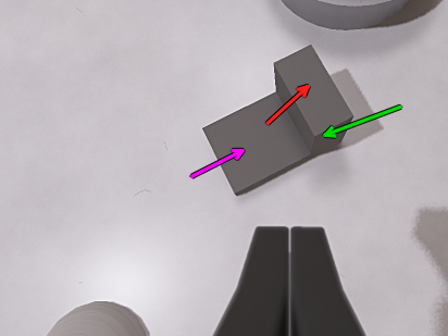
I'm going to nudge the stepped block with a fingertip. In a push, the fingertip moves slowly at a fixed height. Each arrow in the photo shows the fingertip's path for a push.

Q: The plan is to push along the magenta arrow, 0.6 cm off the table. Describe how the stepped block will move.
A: It slides along with almost no turn.
